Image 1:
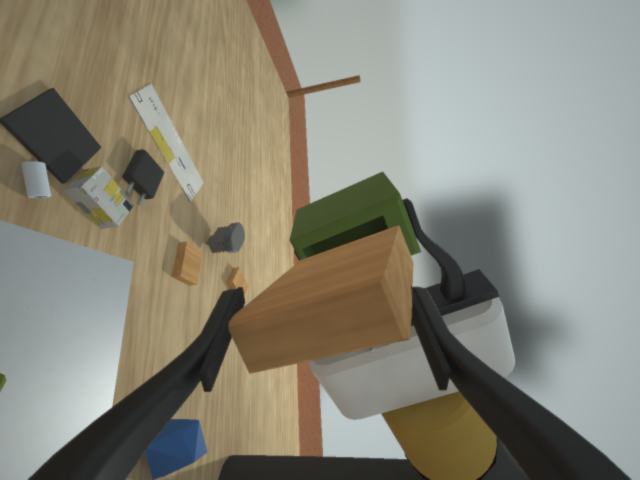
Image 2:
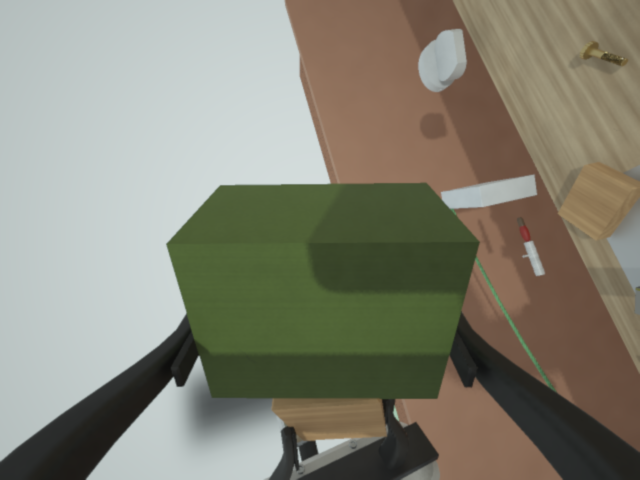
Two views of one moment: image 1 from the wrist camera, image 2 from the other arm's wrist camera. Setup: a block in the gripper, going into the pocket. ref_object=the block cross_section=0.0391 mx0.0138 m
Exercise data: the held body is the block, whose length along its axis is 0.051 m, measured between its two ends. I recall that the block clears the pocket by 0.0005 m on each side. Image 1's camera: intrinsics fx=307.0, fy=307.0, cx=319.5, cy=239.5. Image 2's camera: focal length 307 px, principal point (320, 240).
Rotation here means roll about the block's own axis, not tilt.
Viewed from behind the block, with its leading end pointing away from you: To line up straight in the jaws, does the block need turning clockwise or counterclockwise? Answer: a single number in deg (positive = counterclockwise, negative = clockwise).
-23

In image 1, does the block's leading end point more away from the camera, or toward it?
Away
